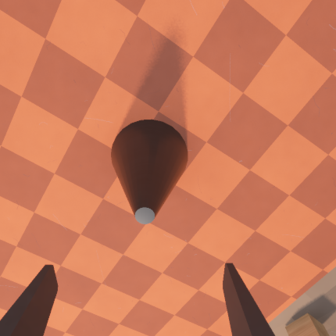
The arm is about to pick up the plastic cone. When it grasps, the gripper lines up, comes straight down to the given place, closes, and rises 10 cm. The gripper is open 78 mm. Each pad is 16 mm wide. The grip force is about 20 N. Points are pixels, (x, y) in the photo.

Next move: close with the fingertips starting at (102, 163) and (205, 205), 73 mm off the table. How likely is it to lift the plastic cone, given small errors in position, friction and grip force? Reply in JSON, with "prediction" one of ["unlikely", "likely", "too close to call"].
{"prediction": "too close to call"}
